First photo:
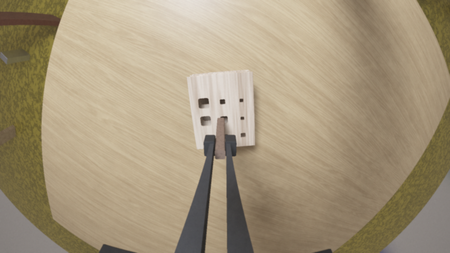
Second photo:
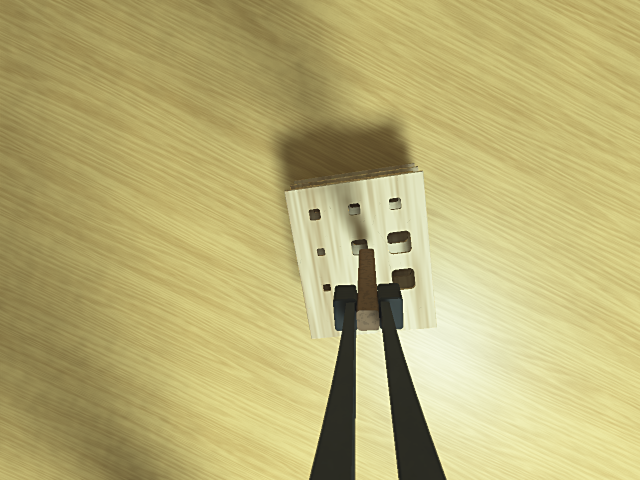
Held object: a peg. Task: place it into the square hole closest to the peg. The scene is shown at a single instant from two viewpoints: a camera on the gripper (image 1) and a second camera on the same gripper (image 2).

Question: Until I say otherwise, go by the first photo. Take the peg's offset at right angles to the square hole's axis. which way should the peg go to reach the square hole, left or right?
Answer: right
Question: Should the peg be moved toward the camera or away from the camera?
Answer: away from the camera
